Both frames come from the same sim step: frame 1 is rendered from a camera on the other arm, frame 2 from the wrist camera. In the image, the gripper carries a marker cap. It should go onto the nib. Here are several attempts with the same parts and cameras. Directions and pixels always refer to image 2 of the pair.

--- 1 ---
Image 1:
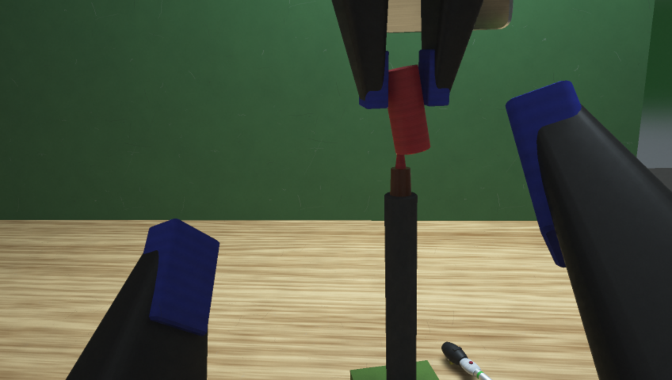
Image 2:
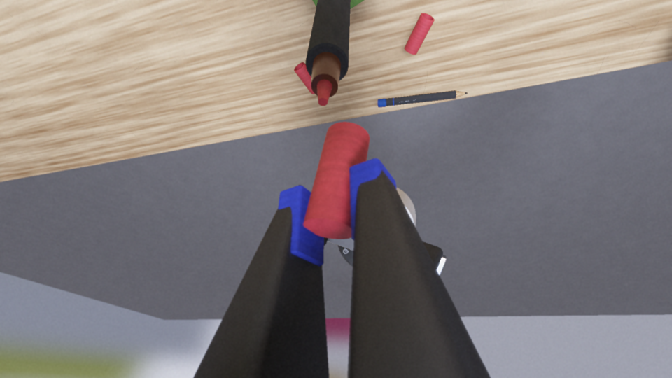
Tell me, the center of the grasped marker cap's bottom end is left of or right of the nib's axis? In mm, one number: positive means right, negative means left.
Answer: 8.5
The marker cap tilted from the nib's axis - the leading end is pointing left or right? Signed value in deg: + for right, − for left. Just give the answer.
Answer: 7.6
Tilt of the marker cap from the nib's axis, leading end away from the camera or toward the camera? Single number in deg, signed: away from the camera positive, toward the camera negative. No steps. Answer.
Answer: -7.5
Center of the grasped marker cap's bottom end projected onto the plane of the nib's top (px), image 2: x=348, y=132

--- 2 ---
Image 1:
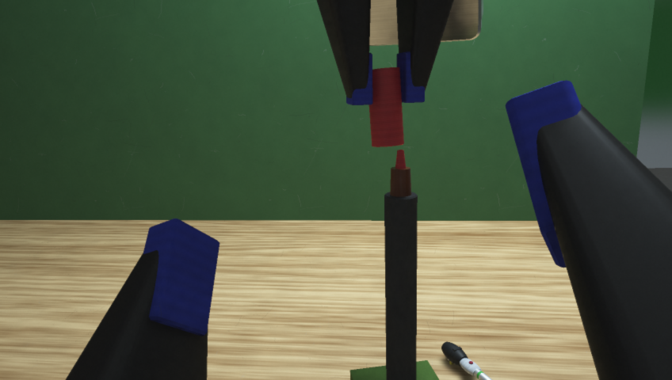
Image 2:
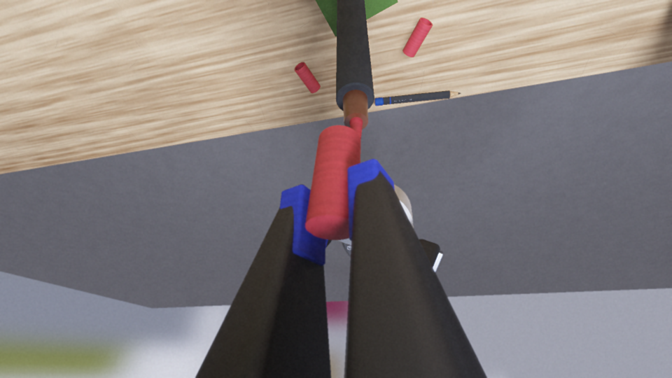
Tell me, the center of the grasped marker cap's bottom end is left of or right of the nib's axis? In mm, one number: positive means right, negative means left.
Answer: -5.7
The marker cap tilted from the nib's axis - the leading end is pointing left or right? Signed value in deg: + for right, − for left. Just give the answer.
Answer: 3.6
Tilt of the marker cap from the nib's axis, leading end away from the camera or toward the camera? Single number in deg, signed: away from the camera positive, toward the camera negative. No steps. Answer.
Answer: 2.1
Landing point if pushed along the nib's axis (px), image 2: x=339, y=136

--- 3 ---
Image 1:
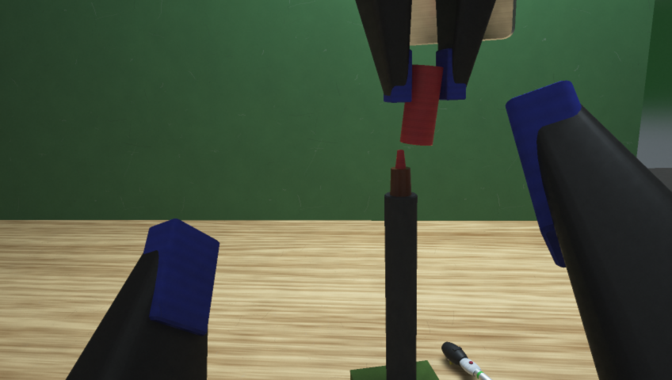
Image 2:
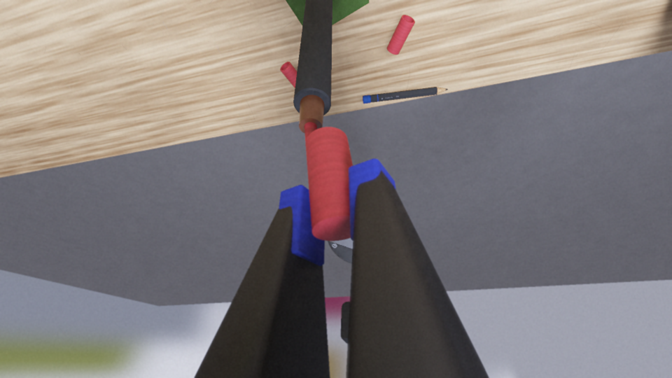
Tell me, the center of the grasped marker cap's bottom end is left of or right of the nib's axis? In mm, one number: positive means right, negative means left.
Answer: 5.8
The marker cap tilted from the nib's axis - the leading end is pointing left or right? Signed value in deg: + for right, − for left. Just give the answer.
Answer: -6.4
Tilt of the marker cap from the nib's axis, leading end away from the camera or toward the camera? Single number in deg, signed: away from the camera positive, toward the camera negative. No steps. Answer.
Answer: 3.4
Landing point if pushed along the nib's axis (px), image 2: x=326, y=136

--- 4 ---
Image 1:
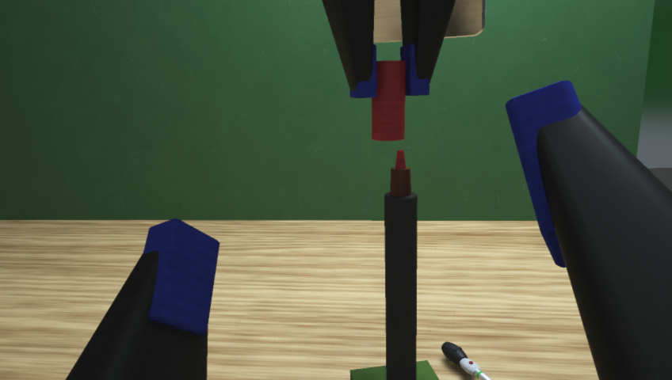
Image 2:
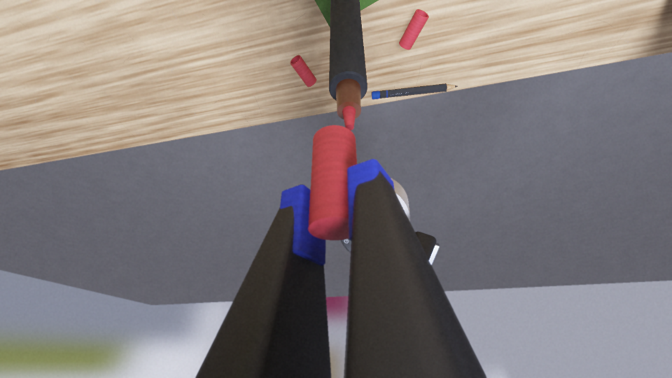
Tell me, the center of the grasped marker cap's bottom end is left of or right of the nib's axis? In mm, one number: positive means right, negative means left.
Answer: -5.2
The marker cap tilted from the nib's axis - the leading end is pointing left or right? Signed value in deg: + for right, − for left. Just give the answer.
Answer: -0.6
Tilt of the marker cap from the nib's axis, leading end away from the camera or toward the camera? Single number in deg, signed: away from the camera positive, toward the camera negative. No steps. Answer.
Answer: 1.6
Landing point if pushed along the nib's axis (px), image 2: x=334, y=130

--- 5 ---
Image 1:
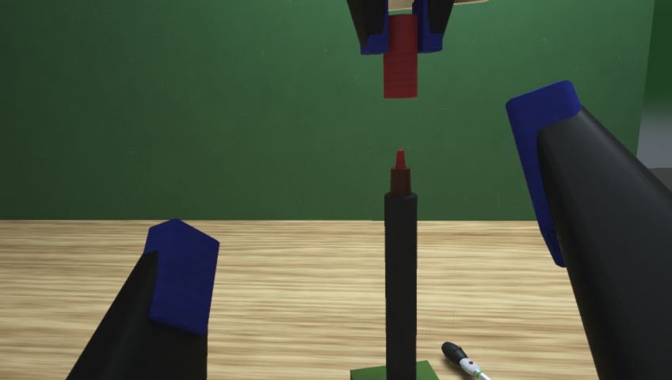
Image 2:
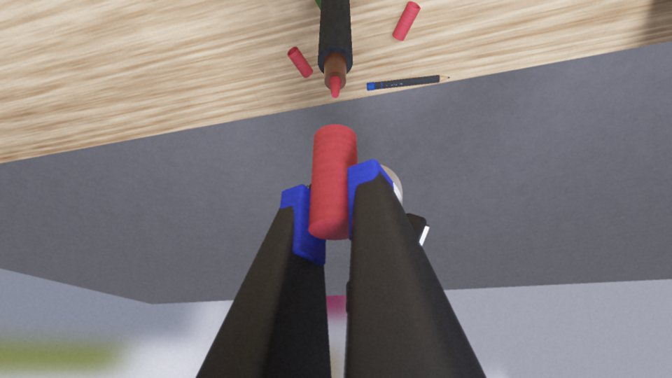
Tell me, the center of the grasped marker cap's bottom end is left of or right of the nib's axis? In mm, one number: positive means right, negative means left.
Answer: 0.0
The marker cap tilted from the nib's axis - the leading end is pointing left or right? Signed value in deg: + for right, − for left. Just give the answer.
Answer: 0.0
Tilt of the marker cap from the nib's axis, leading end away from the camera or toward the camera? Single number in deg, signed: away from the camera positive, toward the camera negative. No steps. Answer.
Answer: 0.0
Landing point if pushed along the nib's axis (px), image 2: x=335, y=94

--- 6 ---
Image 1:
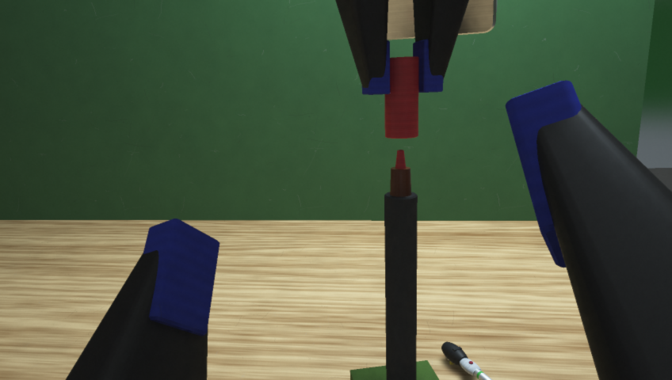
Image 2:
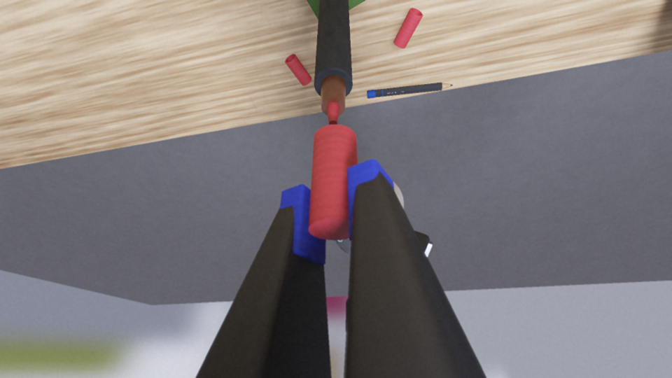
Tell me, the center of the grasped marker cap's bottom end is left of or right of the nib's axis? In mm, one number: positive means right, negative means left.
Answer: 0.7
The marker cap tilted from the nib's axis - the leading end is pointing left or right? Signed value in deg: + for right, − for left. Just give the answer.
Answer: 0.0
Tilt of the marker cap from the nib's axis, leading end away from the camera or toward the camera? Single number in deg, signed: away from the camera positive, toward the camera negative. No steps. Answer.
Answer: 0.0
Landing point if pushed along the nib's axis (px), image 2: x=335, y=126
